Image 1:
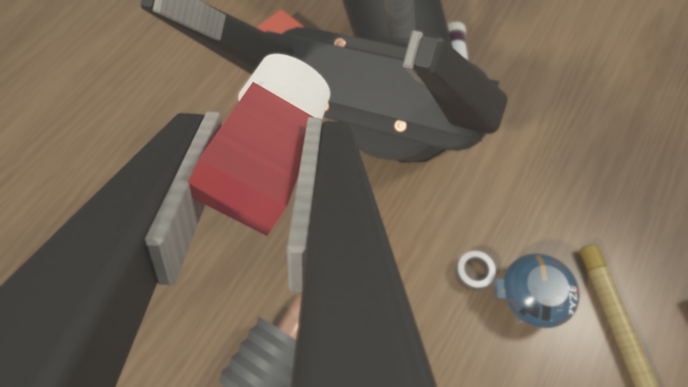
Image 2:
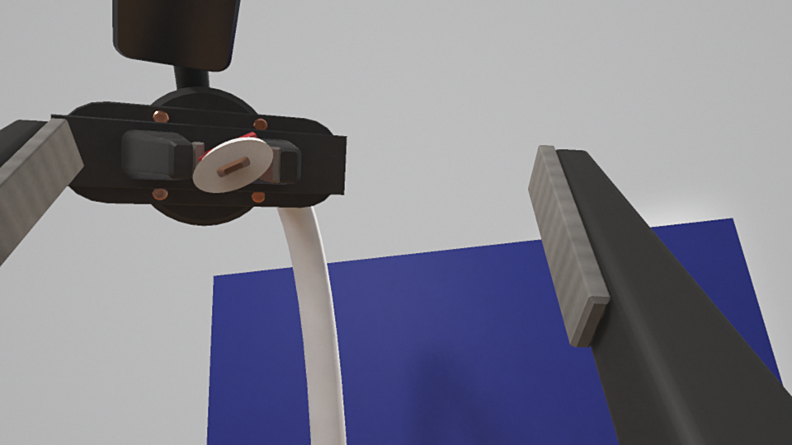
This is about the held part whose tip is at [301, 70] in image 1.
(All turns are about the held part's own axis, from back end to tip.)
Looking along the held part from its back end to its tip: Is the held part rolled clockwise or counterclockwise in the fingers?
clockwise
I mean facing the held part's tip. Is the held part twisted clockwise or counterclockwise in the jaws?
counterclockwise
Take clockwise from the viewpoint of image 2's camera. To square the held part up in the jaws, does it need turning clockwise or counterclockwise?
clockwise
